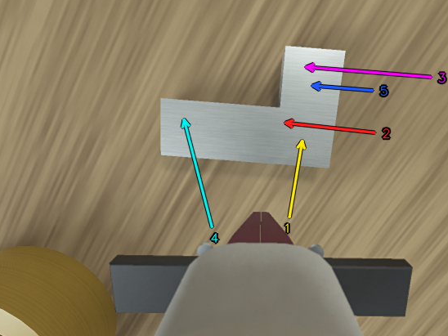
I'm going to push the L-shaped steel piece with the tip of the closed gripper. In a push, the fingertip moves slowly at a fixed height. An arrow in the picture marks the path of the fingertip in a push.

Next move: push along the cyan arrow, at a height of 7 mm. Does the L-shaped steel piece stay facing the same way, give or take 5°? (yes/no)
no
